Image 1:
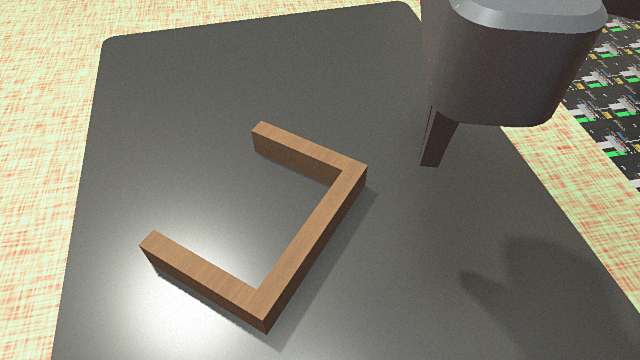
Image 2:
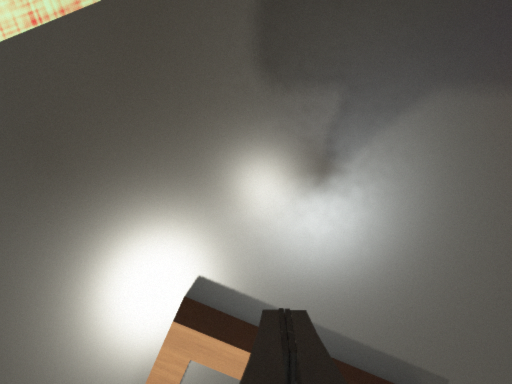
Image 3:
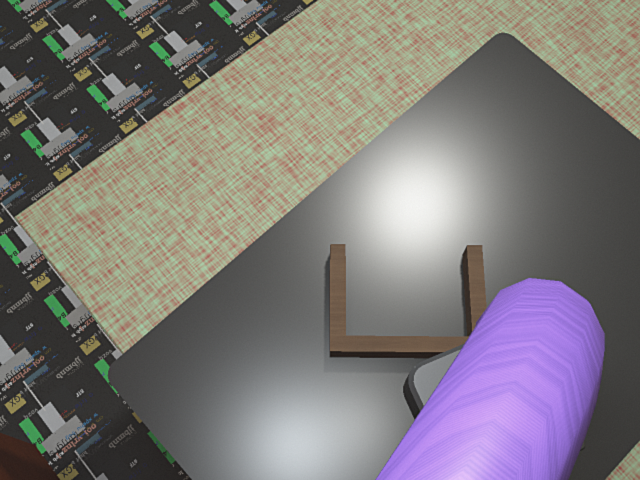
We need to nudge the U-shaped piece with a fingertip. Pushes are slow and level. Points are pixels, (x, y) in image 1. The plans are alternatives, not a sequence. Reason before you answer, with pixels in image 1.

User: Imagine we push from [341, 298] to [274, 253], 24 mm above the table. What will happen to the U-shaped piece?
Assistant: Center of mass: [280, 221]
Looking along the push, its line passes 30 mm left of the center of mass.
Pushing on the left turns it clockwise.
Answer: It slides, and turns clockwise by about 10° (seen from above).

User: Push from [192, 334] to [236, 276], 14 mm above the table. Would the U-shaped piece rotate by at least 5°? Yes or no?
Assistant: Center of mass: [280, 221]
Looking along the push, its line passes 1 mm left of the center of mass.
That leaves almost no lever to turn it.
Answer: No

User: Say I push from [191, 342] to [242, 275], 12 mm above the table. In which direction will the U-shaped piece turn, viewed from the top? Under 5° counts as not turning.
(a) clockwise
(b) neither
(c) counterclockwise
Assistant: Center of mass: [280, 221]
Looking along the push, its line passes 1 mm right of the center of mass.
That leaves almost no lever to turn it.
Answer: b
